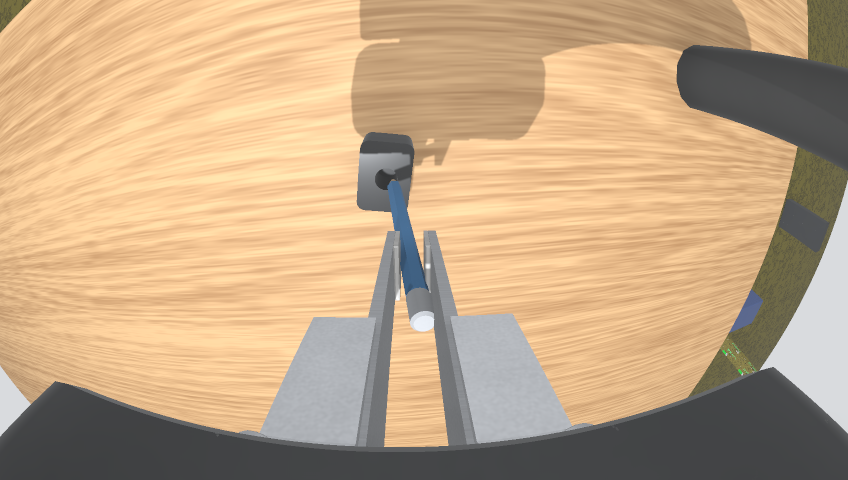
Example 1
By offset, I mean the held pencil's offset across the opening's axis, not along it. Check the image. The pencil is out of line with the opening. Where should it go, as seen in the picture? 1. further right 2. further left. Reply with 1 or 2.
2
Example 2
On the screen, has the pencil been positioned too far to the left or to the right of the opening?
It has been positioned too far to the right.
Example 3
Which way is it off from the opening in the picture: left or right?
Right
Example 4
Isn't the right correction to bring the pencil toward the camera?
No
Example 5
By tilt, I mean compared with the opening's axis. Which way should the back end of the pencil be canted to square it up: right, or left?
It should be canted left.
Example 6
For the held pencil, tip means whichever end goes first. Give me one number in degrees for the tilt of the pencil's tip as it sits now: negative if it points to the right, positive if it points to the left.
+4°
